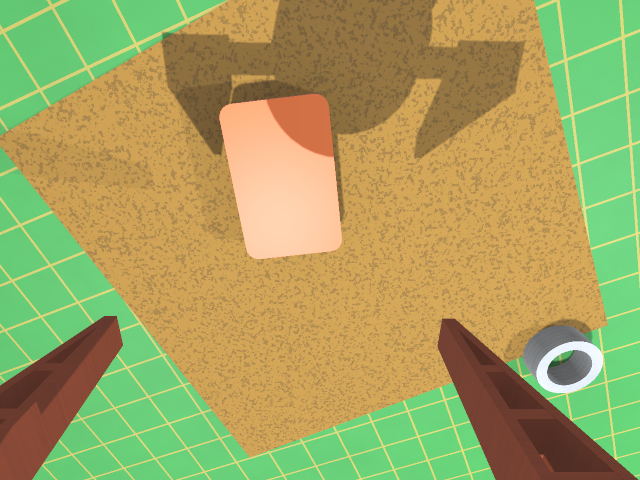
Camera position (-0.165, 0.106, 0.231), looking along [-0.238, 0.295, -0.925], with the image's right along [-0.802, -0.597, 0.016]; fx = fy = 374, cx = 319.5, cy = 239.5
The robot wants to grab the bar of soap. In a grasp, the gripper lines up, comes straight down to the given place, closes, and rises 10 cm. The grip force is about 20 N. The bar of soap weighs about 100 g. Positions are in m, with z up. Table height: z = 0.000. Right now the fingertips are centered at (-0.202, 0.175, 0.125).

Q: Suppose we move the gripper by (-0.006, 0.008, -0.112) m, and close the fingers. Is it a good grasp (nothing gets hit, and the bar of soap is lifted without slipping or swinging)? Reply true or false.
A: true

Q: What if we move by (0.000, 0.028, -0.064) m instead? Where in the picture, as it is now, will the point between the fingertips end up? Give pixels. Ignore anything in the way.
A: (260, 294)

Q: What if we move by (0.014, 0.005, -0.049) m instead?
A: (257, 259)
